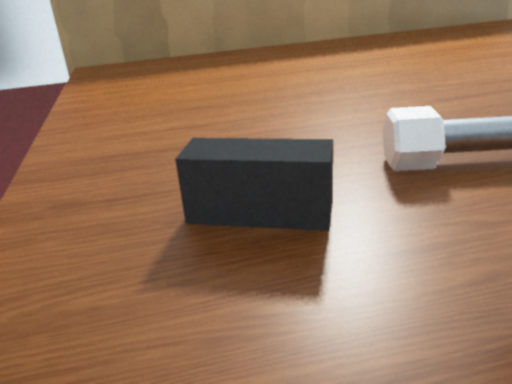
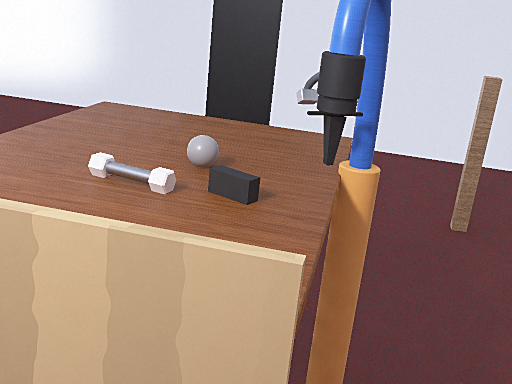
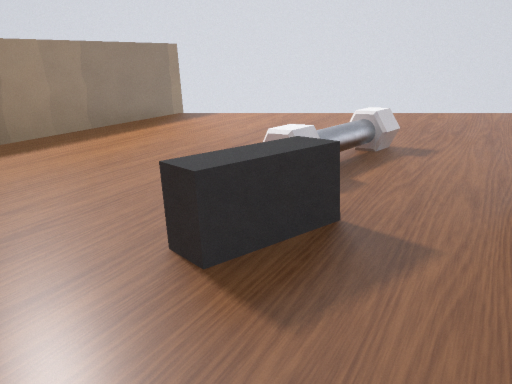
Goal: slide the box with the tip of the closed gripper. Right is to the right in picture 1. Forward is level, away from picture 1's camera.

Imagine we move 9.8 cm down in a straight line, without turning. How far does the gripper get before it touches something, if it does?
About 8.9 cm
